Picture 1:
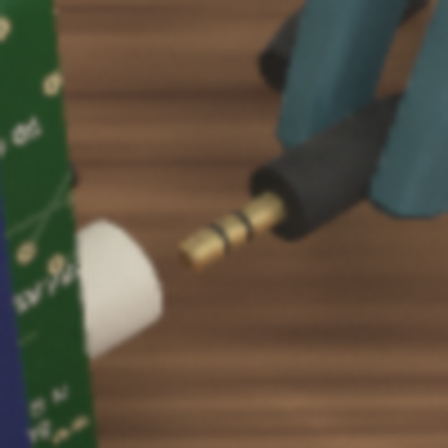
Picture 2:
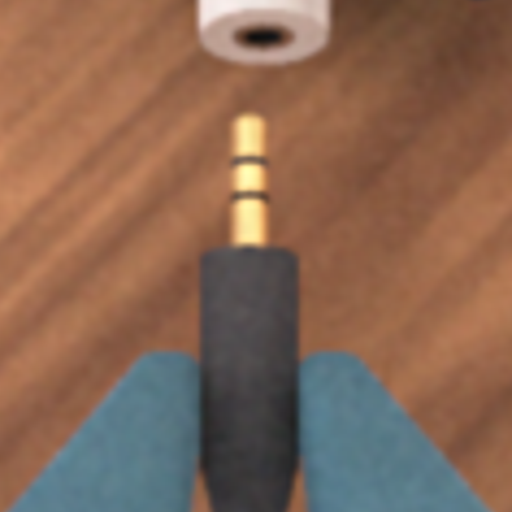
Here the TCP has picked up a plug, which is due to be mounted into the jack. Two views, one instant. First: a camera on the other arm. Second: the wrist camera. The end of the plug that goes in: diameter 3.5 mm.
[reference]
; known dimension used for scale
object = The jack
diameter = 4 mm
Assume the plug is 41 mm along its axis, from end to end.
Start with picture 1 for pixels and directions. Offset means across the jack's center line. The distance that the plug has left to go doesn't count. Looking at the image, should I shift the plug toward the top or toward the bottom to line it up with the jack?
Shift it toward the top of the image.
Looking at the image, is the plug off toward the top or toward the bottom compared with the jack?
It's off toward the bottom of the image.
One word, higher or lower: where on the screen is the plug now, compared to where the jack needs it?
lower
